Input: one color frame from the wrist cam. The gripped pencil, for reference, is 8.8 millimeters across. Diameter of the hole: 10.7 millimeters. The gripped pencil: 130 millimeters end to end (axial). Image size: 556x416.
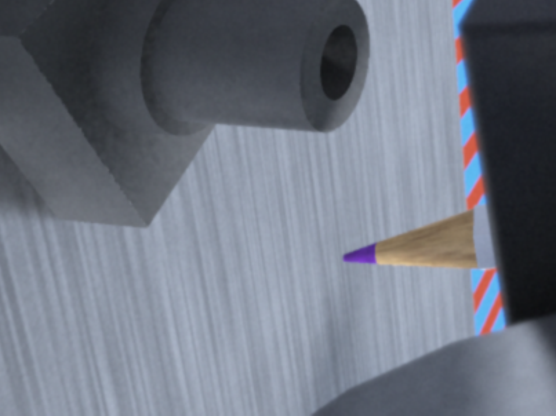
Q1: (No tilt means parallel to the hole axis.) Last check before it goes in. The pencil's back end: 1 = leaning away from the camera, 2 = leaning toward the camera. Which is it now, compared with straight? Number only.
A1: 1

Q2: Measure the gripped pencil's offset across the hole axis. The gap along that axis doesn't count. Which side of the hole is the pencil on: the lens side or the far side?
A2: the lens side

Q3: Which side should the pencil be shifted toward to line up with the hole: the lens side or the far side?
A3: the far side

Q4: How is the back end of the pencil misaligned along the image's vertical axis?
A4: Tilted up

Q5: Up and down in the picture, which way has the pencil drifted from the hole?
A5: Down

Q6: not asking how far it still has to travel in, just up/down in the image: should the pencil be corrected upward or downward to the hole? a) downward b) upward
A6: b

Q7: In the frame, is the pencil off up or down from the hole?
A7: down
